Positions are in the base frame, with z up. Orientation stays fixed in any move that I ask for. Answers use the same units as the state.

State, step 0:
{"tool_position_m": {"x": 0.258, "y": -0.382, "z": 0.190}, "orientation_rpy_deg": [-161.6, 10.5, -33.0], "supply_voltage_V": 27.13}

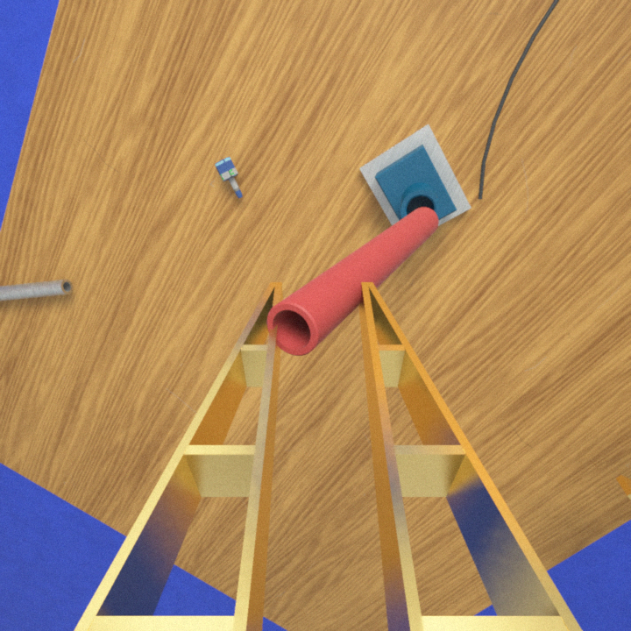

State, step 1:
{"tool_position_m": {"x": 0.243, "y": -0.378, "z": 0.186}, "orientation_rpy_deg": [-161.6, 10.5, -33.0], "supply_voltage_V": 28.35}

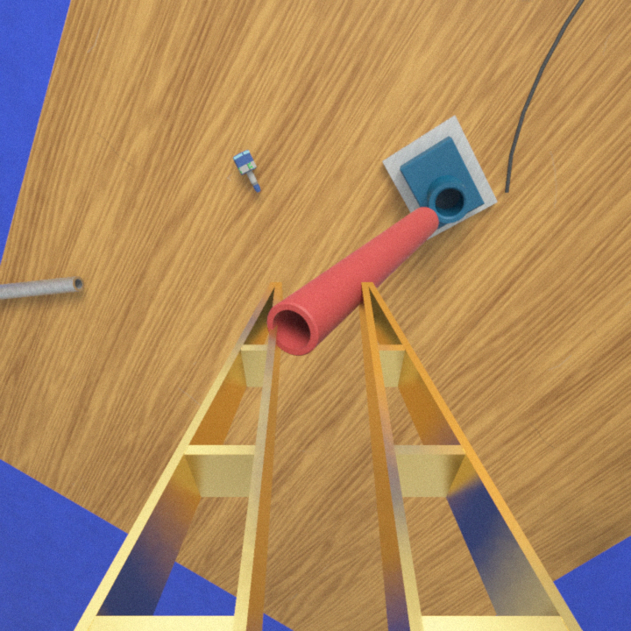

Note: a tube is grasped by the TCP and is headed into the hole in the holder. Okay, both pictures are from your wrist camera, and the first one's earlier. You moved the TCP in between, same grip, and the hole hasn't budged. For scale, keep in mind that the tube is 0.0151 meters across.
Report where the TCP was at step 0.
{"x": 0.258, "y": -0.382, "z": 0.190}

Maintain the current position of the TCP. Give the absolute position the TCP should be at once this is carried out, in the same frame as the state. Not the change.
{"x": 0.243, "y": -0.378, "z": 0.186}
